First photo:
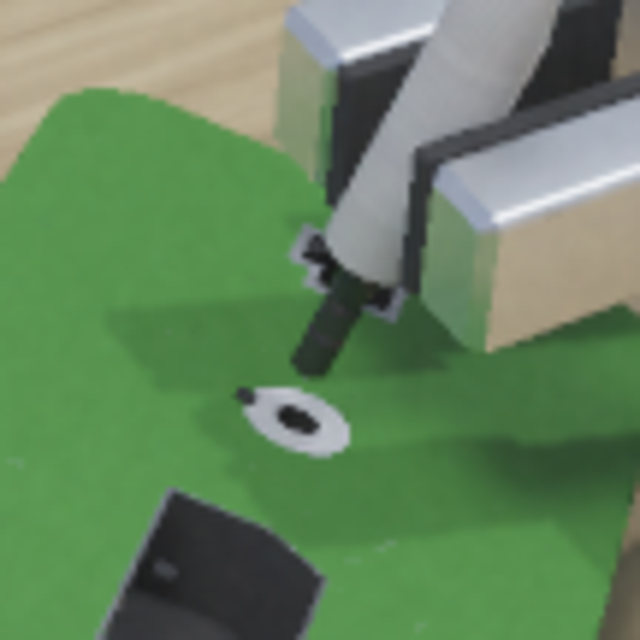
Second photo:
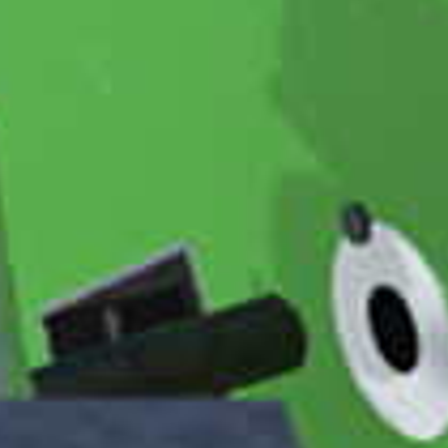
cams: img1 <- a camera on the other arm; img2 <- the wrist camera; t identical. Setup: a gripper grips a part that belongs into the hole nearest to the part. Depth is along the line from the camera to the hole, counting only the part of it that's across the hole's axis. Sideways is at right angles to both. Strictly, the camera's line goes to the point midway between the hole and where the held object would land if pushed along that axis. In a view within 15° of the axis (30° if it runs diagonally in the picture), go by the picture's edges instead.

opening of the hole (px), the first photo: (297, 420)
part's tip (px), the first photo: (307, 370)
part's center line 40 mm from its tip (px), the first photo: (501, 17)
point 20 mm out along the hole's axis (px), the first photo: (378, 237)
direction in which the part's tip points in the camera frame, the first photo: [-0.47, 0.73, 0.50]
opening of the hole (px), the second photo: (394, 328)
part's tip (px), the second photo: (294, 328)
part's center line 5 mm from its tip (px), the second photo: (196, 359)
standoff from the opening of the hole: 5.0 mm
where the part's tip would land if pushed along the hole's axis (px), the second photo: (388, 306)
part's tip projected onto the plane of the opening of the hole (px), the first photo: (287, 415)
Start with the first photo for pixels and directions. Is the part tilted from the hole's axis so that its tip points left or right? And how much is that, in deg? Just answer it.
left, 4°
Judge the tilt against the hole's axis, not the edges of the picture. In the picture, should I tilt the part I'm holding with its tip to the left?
No
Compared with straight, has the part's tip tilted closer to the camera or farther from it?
Farther from the camera.
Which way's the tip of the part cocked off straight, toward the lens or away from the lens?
Away
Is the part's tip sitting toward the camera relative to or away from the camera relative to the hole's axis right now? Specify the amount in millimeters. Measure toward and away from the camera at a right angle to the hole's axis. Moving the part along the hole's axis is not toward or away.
away, 0.2 mm
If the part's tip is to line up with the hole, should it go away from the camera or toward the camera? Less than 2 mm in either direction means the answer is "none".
none
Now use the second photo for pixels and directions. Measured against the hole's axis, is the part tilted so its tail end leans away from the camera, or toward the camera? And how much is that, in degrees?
away, 3°
